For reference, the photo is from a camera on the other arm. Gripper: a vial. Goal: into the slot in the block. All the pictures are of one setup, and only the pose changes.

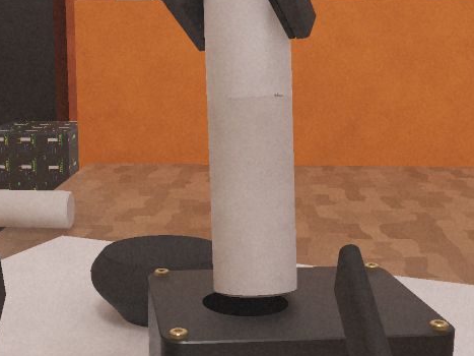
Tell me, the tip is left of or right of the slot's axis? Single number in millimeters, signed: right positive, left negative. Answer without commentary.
+3.4

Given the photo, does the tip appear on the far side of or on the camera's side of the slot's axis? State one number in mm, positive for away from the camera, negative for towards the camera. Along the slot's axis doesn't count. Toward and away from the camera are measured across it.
+6.1

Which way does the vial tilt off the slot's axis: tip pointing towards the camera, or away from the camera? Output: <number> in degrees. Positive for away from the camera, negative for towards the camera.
-8

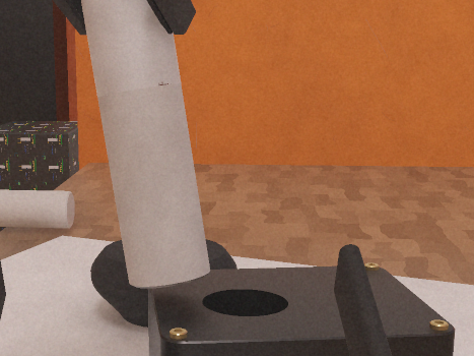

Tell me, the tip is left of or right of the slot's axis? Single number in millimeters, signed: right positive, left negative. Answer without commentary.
-25.8

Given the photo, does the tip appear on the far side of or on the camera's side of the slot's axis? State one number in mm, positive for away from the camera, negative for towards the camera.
+6.9

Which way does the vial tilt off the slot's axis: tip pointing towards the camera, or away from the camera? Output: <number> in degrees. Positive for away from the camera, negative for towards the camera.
-5
